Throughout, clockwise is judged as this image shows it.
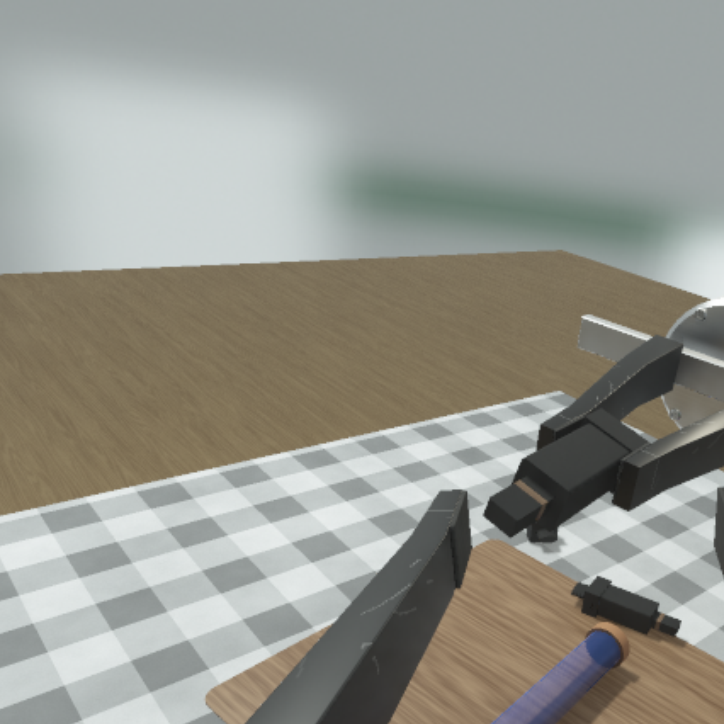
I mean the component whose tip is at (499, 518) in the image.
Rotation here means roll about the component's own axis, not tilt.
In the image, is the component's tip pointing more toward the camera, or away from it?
toward
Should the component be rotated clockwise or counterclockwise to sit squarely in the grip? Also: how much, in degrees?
14° counterclockwise
